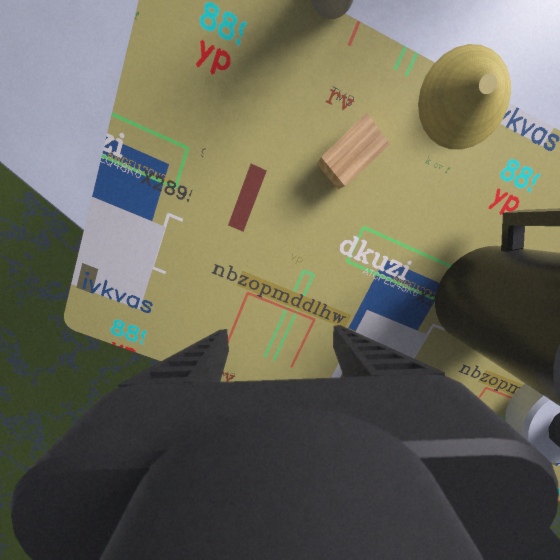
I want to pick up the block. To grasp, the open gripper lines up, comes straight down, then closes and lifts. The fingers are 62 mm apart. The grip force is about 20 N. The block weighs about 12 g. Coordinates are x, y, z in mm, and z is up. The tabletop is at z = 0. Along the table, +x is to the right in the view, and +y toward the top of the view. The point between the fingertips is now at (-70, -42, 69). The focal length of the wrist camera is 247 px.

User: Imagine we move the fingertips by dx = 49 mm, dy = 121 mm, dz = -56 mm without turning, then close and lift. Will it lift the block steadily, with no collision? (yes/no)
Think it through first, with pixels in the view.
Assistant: Open fingertips: (305, 142) and (394, 139)
Their height above the table: 13 mm
Way in: clear.
The fingers overlap it by 7 mm from their tips.
Width at the pads: 41 mm
Once gripped, the pads press on it about 10° from head-on.
Weight: about 12 g
Center of mass: (351, 154), 8 mm horizontally from the middle of where it's gripped
The pads can hold that.
Answer: yes
